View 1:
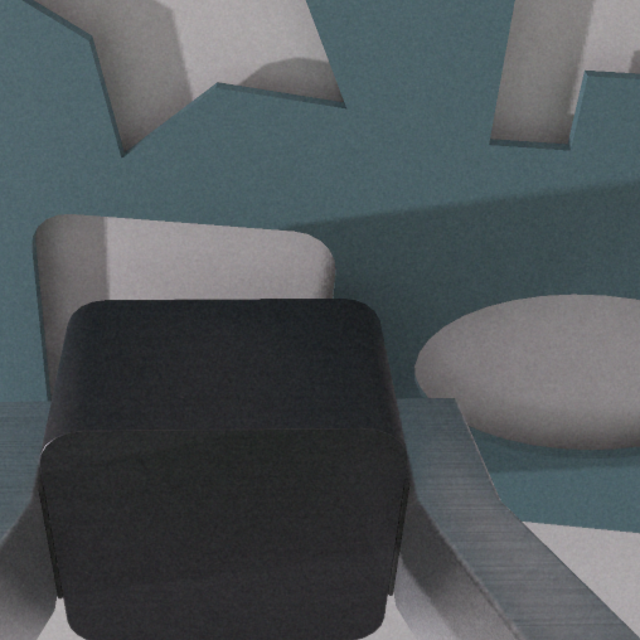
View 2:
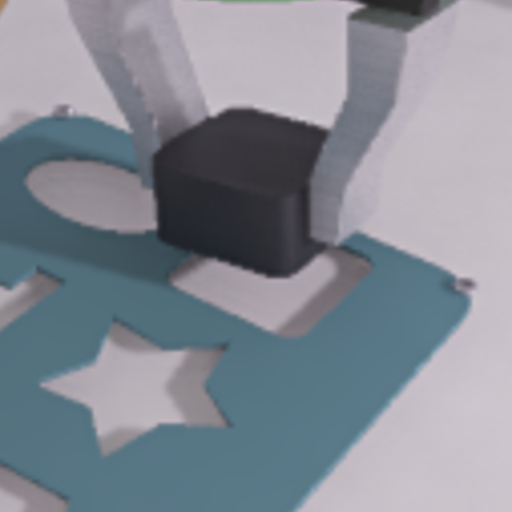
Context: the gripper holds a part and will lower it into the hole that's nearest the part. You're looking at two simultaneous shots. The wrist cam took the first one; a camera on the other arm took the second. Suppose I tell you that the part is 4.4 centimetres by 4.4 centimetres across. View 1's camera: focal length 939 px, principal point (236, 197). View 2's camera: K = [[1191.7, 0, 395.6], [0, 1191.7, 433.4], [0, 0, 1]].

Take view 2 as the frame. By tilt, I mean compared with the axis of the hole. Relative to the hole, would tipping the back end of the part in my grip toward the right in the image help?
Yes

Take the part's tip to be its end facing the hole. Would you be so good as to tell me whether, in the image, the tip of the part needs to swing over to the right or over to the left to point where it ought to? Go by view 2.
It needs to swing 4° over to the left.

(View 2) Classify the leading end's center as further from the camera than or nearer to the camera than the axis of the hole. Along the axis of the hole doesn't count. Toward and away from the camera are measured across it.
further

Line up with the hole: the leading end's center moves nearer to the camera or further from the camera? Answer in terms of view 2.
nearer

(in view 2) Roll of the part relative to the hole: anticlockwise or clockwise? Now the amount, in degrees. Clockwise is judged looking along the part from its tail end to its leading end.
1° anticlockwise

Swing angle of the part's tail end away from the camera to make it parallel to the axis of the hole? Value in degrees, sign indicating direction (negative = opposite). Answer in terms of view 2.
-7

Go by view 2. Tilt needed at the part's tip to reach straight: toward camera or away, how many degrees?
Away, 7°

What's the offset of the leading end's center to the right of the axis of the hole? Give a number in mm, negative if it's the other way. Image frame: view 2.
-3.9

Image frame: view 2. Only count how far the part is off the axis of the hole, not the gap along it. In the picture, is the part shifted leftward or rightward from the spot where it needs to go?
It's shifted leftward.

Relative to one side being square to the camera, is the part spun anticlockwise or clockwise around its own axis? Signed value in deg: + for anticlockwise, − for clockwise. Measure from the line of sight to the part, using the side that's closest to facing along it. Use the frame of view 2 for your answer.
-33
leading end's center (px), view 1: (225, 411)
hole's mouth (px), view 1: (182, 345)
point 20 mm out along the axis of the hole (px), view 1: (159, 438)
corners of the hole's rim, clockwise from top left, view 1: (28, 210), (339, 234), (317, 464), (51, 438)
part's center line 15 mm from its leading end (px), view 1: (225, 493)
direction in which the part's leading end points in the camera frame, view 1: [-0.01, -0.56, 0.83]
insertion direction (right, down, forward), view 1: [0.10, -0.50, 0.86]
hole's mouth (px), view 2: (272, 269)
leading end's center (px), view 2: (260, 226)
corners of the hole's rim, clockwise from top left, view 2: (157, 278), (251, 204), (381, 261), (296, 343)
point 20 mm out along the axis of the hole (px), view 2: (275, 210)
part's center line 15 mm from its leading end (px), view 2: (259, 178)
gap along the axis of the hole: 8.2 mm
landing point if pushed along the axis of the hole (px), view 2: (259, 250)
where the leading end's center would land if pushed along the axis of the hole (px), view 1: (231, 375)
